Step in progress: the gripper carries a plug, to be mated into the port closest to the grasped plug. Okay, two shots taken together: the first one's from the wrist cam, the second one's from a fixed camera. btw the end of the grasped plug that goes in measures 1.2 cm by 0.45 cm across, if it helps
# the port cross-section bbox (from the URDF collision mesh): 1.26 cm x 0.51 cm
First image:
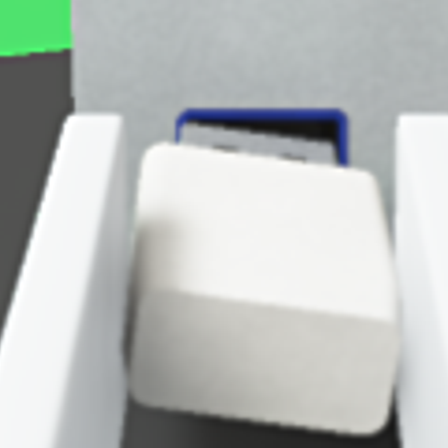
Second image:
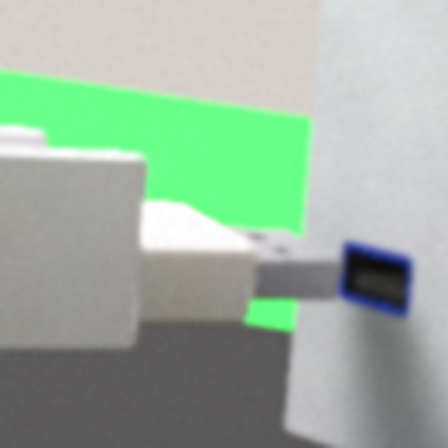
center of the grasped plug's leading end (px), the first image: [254, 160]
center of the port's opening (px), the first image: [262, 146]
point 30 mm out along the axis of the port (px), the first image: [265, 273]
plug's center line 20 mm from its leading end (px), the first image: [258, 246]
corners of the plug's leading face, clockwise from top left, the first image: [182, 122], [333, 144], [324, 197], [174, 177]
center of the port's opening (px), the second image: [375, 278]
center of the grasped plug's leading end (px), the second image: [311, 264]
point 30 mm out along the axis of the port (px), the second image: [129, 275]
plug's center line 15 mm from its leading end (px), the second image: [189, 263]
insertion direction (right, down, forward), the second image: [0.83, -0.02, 0.55]
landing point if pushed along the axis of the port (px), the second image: [372, 265]
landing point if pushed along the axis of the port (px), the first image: [253, 132]
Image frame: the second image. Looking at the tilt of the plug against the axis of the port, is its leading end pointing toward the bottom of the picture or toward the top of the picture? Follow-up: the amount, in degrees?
0.2° up
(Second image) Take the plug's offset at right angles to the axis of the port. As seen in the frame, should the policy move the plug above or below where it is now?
Below
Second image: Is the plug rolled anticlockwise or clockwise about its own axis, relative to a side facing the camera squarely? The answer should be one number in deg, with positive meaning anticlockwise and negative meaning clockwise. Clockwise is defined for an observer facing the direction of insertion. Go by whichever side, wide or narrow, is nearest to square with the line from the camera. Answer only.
-16.6
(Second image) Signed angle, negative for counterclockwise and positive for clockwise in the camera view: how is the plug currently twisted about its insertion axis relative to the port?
8.6°
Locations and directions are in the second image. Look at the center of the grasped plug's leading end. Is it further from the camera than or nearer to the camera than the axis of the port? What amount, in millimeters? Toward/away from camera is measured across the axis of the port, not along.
1 mm further
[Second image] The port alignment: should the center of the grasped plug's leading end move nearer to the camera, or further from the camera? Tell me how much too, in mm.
1 mm nearer
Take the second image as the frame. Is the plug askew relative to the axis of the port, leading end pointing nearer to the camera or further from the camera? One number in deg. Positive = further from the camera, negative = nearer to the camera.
0.7
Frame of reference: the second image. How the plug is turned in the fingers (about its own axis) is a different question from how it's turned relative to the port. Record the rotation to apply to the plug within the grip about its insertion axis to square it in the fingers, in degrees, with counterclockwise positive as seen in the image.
+8.6°
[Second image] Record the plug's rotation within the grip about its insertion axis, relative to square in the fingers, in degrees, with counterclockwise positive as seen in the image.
-8.6°
